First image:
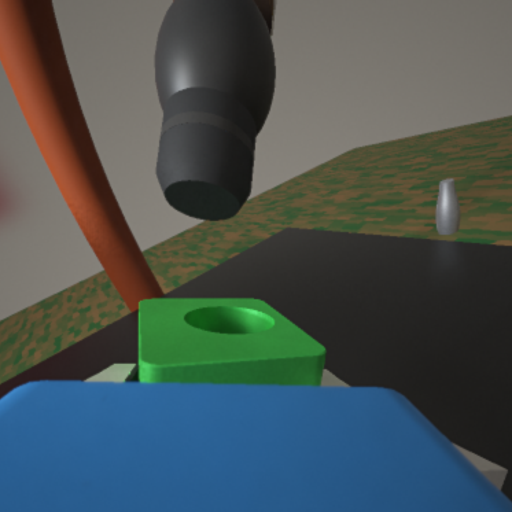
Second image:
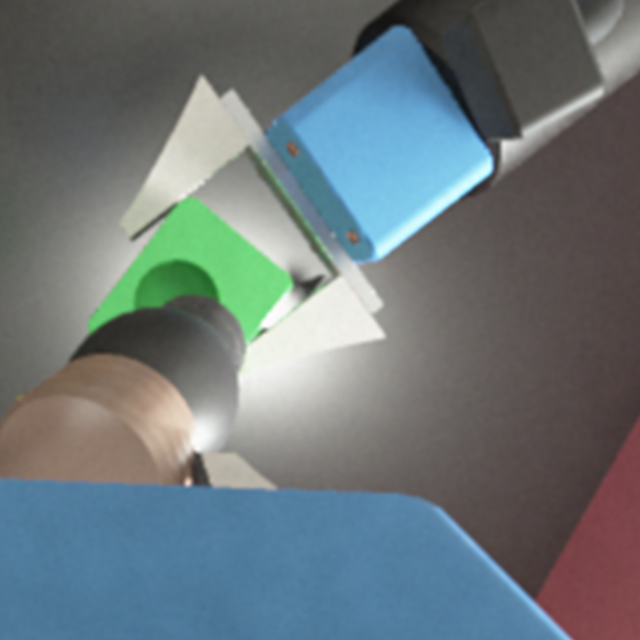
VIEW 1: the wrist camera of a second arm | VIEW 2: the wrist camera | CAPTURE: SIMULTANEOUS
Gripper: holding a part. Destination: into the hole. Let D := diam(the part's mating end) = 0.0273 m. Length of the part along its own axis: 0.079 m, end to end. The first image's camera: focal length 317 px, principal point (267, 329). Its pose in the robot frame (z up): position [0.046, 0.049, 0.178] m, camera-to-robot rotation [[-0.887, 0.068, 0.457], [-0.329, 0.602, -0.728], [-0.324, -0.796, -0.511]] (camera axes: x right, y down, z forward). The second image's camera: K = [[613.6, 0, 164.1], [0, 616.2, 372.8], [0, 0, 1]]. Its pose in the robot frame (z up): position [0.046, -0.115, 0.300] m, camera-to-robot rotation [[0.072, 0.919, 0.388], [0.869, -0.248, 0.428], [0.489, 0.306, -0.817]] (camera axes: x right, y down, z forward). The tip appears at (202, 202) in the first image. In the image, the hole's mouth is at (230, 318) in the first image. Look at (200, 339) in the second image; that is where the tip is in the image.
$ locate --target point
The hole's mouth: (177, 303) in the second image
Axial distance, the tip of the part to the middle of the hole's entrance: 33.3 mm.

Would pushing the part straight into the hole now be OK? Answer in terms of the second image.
No. Tilt the part's rear end 23 deg to the right and 14 deg toward the top of the picture, pivoting on its tip. Move the part 2.4 mm to the left and 10.3 mm toward the top of the picture. Then slide it straight in.
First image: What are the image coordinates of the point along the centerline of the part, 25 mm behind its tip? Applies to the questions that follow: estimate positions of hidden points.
(211, 125)
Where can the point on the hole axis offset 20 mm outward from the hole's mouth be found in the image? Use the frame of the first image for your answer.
(233, 253)
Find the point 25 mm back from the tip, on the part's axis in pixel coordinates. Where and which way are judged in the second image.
(174, 369)
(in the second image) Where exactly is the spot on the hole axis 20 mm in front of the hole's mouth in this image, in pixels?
(185, 302)
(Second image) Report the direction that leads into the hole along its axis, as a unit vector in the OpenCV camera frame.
[-0.10, -0.09, 0.99]
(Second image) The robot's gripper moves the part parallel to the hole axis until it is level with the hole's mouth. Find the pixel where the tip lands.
(184, 335)
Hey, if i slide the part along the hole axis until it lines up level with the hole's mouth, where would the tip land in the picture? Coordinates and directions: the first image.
(200, 312)
